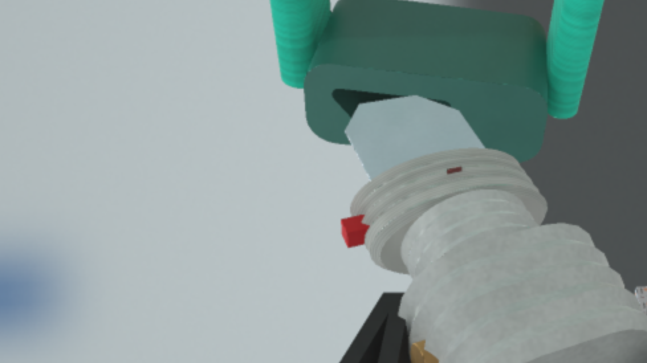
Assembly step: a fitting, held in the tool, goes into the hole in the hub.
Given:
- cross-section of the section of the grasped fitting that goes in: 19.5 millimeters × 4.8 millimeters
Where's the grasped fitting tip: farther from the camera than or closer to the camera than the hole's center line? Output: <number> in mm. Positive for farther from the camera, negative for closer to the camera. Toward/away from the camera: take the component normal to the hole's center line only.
-7.0
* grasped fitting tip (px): (388, 105)
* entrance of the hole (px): (391, 110)
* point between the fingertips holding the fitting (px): (530, 311)
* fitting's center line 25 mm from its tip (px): (442, 195)
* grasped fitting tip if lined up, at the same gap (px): (385, 138)
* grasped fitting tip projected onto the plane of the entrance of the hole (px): (394, 78)
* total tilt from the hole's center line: 27°
